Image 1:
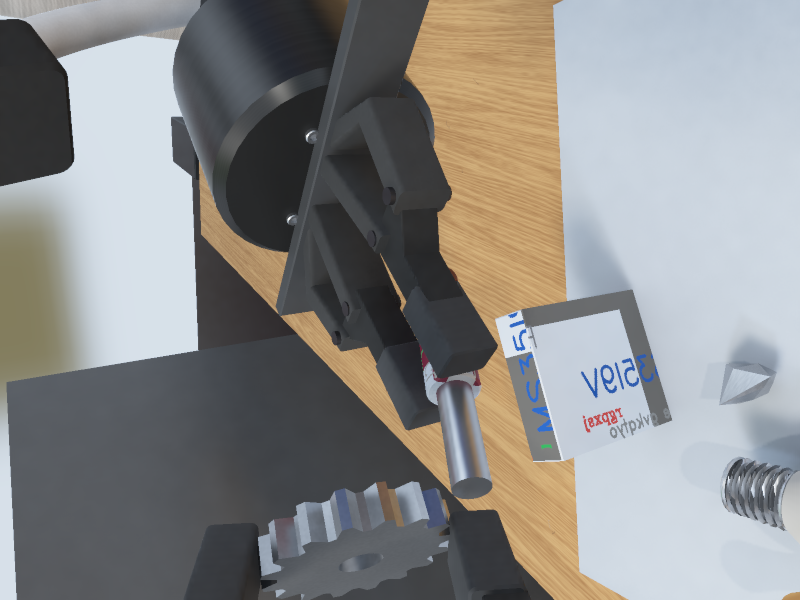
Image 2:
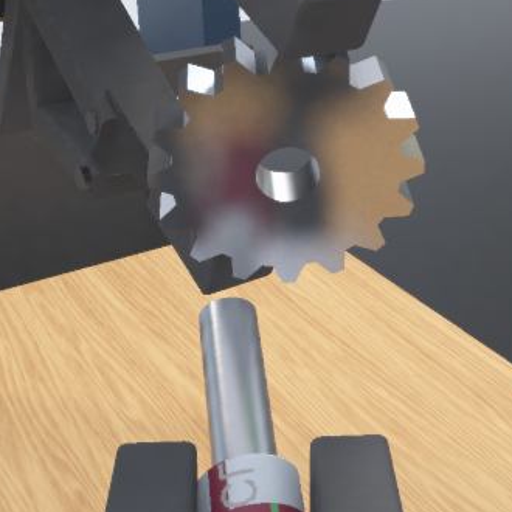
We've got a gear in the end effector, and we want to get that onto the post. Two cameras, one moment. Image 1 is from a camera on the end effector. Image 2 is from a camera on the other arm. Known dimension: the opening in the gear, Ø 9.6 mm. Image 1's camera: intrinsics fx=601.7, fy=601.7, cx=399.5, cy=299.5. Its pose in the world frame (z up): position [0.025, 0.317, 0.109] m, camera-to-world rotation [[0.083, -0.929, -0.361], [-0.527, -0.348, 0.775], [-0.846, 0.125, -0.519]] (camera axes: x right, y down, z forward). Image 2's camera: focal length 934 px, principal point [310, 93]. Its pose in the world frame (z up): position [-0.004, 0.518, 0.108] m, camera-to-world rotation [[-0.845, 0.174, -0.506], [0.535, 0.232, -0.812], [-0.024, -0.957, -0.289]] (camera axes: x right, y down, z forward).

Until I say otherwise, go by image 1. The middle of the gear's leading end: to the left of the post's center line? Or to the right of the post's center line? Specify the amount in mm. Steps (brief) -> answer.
Leading end at [353, 526], post at [472, 488]
Gap along the axis ≈ 5.7 mm
Pushed straight on, it lands at [353, 502]
Its miss has a component of 119.7 px left
Scale that way ≈ 4.46 px/mm
Offset = 119.7 / 4.46 = 26.8 mm
Answer: 26.8 mm left
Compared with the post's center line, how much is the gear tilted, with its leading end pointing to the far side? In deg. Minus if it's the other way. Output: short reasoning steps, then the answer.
If it were straight, the gear would be seen about 63° from end-on
It's seen about 70° from end-on
Its rear end leans 70 - 63 = 7° to the far side, so its leading end points to the near side
Answer: -7
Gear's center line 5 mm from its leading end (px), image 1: [358, 549]
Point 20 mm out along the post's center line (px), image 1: [488, 579]
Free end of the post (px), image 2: [227, 315]
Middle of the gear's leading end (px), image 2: [287, 174]
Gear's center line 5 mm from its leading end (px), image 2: [285, 156]
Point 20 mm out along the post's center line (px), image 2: [216, 222]
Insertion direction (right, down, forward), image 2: [0.16, 0.64, -0.75]
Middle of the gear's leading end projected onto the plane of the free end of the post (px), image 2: [293, 202]
